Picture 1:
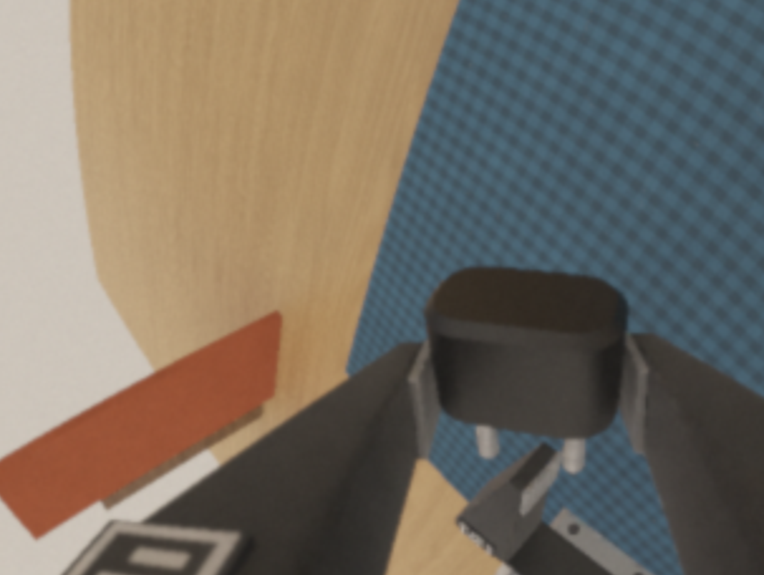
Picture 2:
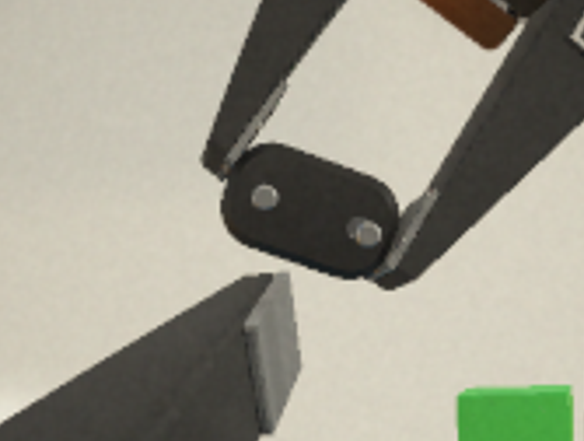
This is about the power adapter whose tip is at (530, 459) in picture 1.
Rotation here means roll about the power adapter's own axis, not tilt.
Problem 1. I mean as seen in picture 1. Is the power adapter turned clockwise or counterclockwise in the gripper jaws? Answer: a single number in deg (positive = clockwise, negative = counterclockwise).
15

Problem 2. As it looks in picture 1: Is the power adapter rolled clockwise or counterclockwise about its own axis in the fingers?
clockwise
